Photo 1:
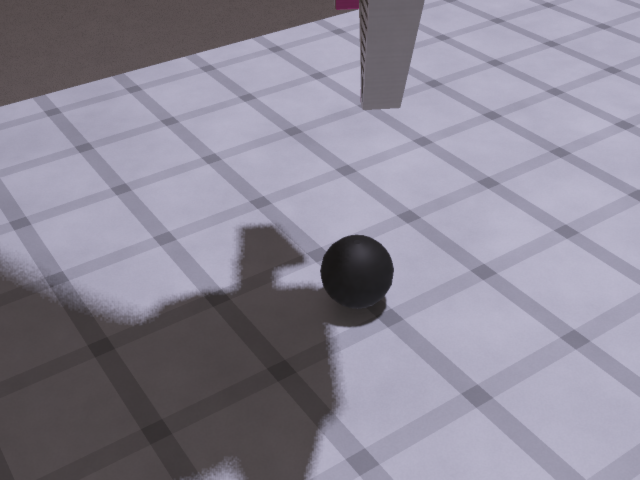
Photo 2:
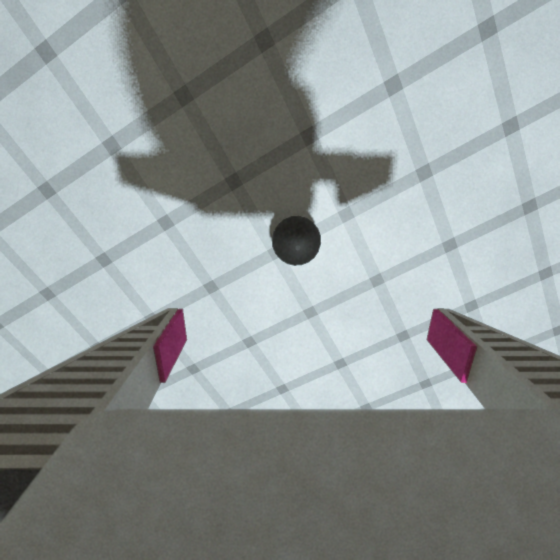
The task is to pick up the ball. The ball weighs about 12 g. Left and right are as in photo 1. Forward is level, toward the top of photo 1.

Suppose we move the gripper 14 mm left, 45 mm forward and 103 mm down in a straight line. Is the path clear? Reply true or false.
false
